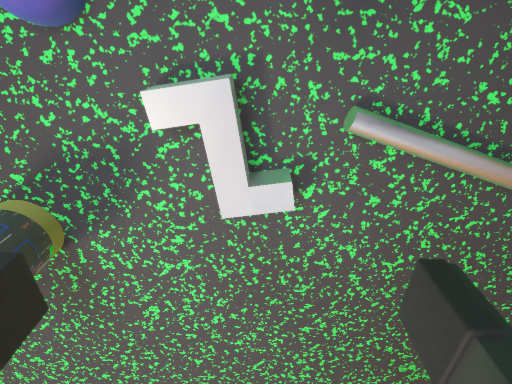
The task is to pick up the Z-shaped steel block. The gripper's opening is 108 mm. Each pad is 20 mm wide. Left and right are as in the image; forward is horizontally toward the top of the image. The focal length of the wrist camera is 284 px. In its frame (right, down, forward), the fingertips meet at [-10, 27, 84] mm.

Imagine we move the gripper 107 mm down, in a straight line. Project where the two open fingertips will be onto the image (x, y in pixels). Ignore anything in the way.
[155, 153] and [327, 155]

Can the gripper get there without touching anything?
Yes.
